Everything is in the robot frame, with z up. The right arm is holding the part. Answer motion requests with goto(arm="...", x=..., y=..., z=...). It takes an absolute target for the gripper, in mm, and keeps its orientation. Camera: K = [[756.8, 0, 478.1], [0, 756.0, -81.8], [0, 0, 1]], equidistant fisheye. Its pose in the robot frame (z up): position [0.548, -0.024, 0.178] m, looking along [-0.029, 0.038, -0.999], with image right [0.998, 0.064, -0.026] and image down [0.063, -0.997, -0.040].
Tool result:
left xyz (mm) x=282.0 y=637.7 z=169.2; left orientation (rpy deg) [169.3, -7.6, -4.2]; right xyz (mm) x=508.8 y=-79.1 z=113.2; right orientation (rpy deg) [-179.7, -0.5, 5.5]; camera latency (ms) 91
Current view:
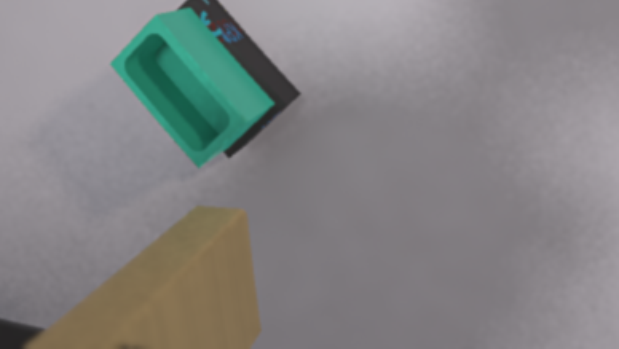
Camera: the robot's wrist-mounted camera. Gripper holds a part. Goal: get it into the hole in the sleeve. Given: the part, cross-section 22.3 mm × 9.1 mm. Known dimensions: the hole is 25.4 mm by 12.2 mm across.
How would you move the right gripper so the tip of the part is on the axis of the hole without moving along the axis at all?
goto(arm="right", x=483.1, y=-59.9, z=113.2)
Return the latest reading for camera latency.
91 ms
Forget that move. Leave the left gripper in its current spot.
goto(arm="left", x=282.0, y=637.7, z=169.2)
